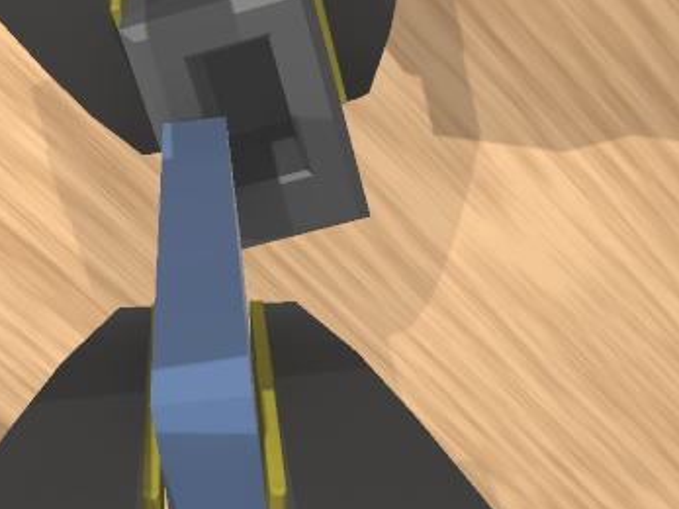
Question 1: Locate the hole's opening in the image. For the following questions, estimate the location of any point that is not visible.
(250, 117)
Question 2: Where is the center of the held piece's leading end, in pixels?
(202, 180)
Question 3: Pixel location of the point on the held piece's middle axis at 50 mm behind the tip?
(209, 363)
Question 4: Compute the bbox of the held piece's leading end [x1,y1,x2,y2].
[163, 116, 239, 240]
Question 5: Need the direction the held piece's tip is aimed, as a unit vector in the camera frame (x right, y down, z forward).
[0.00, -0.39, 0.92]
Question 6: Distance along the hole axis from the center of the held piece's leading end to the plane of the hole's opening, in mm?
2.0 mm
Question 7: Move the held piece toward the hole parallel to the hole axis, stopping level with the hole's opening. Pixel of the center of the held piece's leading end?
(202, 174)
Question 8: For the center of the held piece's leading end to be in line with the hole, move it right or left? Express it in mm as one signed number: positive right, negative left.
+9.5
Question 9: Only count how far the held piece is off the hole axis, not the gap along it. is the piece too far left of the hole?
yes
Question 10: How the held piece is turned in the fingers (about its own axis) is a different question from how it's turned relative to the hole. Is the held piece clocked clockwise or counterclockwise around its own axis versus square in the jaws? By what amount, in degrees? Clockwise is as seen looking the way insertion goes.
counterclockwise, 5 deg
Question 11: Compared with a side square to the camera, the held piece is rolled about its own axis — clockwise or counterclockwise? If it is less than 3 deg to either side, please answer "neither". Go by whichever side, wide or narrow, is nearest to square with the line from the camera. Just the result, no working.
counterclockwise
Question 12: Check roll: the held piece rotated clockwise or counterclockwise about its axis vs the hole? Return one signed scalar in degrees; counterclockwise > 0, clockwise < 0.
-10
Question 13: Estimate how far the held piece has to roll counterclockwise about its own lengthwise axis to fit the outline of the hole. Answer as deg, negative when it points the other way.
+10
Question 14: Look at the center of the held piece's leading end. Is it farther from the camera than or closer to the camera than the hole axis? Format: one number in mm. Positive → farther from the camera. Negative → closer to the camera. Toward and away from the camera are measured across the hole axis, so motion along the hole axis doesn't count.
+10.7
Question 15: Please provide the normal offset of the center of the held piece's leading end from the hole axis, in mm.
14.3 mm
